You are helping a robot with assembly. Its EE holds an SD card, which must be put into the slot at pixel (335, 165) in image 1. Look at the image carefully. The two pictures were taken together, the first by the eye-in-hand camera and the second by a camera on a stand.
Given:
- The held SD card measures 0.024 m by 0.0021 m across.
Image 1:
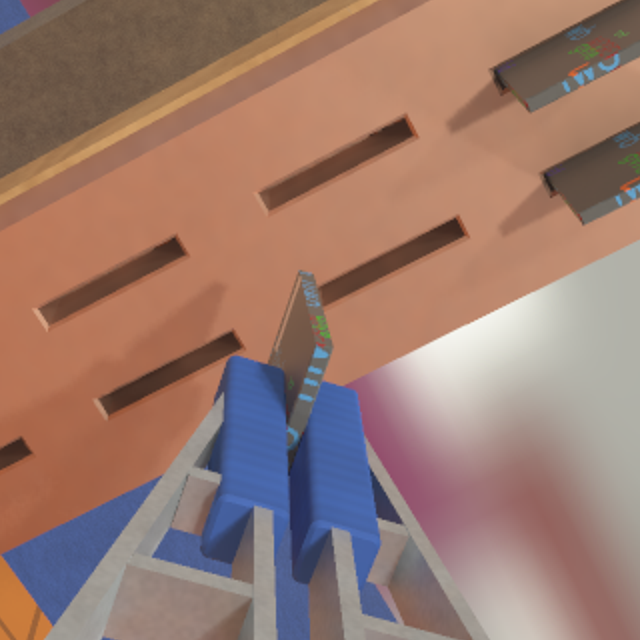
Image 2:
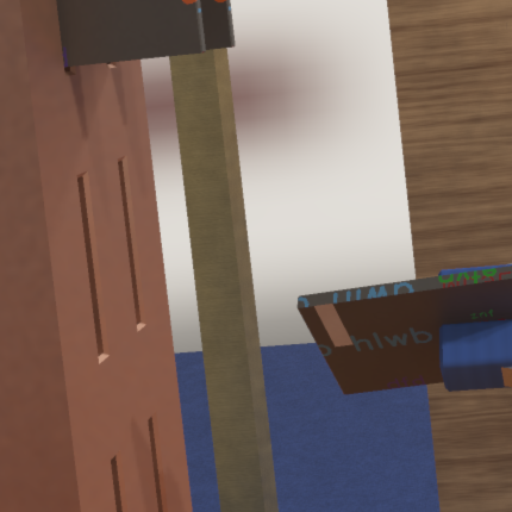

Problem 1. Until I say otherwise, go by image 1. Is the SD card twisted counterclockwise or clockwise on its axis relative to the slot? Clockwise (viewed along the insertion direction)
counterclockwise
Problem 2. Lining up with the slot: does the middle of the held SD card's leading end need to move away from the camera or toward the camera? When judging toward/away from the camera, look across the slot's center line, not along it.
toward
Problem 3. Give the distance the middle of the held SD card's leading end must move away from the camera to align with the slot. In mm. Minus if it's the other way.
-18
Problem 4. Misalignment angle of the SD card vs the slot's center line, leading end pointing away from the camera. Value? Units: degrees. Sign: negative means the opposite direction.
+5.2
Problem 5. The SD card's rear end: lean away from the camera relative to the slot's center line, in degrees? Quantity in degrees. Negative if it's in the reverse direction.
-5.2
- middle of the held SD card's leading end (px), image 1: (278, 352)
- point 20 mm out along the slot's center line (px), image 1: (343, 204)
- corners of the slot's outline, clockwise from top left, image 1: (258, 194), (404, 117), (414, 137), (268, 212)
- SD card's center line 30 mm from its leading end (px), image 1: (289, 436)
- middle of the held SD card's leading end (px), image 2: (321, 347)
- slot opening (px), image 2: (93, 266)
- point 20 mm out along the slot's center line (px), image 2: (232, 255)
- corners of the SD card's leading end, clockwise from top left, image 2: (297, 296), (344, 383), (343, 395), (296, 308)
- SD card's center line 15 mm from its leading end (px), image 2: (420, 334)
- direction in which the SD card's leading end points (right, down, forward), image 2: [-0.97, 0.16, 0.19]
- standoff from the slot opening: 29 mm
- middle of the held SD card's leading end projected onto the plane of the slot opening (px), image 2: (132, 361)
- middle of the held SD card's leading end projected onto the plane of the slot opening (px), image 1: (277, 278)
